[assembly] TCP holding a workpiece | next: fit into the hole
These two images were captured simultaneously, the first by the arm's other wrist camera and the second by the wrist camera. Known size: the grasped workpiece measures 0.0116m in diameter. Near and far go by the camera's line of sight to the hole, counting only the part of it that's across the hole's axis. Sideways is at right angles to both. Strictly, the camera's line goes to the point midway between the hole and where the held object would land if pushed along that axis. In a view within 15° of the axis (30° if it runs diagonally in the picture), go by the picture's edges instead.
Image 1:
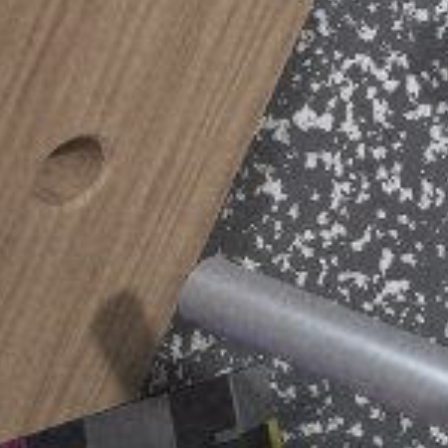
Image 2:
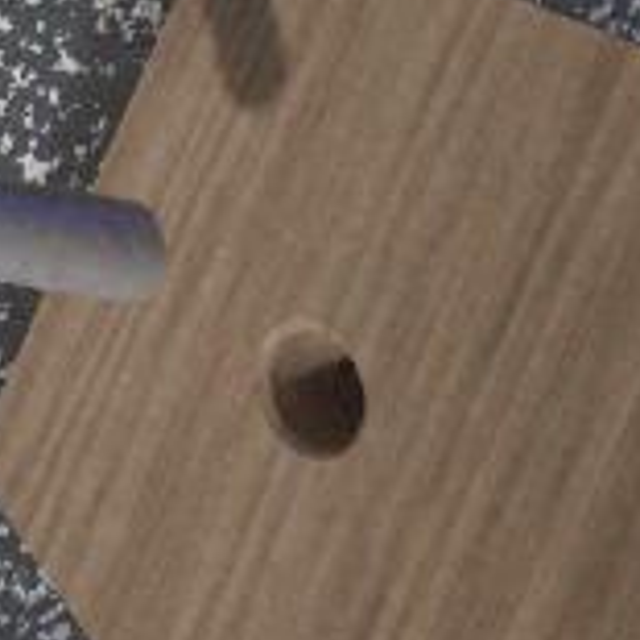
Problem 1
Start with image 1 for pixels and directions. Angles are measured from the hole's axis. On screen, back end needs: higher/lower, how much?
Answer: Lower, 7°
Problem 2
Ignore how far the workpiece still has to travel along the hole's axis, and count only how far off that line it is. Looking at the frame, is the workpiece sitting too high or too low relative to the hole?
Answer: Too low
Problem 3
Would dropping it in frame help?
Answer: No
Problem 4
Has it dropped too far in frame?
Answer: Yes
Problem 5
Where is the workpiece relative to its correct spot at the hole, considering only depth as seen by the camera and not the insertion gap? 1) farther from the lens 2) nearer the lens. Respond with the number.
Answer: 1
